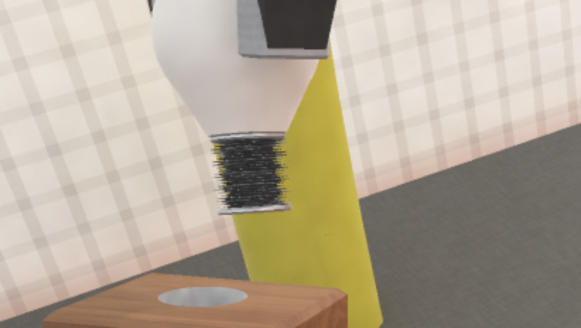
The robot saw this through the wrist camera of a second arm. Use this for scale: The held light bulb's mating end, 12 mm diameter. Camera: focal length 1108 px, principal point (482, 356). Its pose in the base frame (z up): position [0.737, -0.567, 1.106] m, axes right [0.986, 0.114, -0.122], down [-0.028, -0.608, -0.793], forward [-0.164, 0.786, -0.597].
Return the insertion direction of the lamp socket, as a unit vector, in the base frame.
[-0.10, -0.36, -0.93]
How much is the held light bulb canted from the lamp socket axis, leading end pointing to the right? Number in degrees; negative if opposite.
+3.5
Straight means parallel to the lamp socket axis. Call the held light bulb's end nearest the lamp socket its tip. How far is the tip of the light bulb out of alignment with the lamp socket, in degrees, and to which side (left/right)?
3.5 degrees, right
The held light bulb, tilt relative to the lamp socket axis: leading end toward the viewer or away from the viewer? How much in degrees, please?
Toward, 9.0 degrees
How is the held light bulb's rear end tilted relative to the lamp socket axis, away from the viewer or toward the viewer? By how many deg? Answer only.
Away, 9.0 degrees
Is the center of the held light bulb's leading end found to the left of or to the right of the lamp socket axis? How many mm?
Right, 8.3 mm
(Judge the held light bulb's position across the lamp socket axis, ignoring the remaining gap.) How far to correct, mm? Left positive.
8.3 mm
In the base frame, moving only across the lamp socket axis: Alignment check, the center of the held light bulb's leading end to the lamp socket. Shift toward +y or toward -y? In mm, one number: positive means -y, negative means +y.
+5.9
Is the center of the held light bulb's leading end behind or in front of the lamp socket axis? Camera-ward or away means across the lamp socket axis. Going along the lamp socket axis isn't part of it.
Behind
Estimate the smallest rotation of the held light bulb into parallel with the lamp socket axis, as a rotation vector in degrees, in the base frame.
[7, 6, -3]
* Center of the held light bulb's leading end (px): (254, 212)
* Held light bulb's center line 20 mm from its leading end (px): (242, 81)
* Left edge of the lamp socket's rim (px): (158, 297)
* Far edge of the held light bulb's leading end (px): (254, 212)
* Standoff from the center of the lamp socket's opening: 12.2 mm
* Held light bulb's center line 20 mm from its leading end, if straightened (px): (250, 80)
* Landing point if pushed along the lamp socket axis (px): (257, 289)
